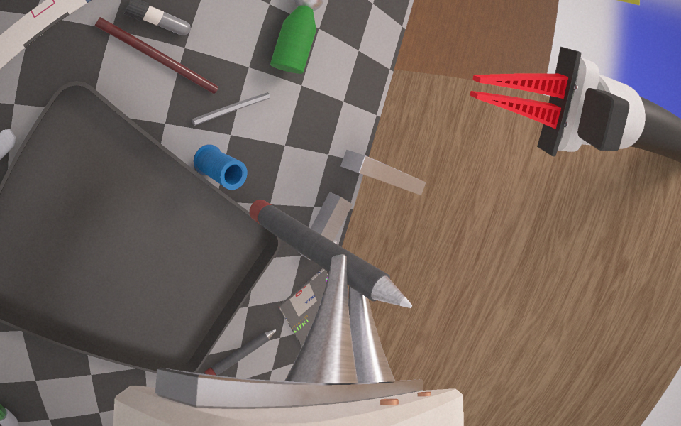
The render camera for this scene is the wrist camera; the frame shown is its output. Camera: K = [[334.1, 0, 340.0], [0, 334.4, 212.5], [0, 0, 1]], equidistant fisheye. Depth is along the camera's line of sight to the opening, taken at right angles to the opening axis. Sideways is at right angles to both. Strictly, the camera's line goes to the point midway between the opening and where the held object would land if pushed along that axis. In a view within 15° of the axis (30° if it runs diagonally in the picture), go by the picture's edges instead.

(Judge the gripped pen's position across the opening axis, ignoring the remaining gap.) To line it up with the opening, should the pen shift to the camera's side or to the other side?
the other side

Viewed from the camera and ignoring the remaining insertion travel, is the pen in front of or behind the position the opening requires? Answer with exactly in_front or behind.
in_front

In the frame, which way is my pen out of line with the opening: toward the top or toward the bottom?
bottom
